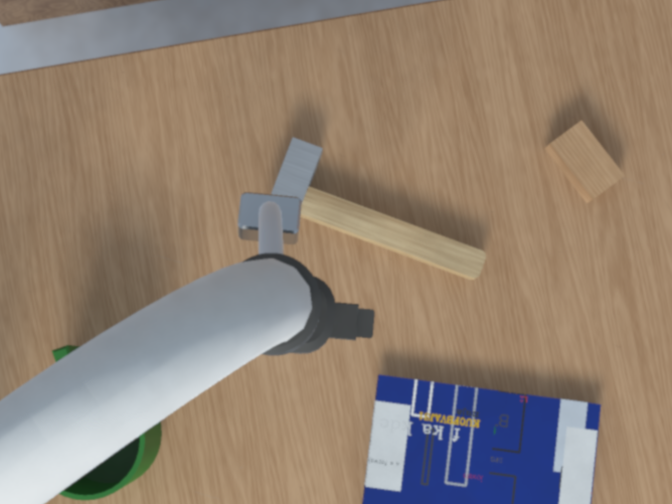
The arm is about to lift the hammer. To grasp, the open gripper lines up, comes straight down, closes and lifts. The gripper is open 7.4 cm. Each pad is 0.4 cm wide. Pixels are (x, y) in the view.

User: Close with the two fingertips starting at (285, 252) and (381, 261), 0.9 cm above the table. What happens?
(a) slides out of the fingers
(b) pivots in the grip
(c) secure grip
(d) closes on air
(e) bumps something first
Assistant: d
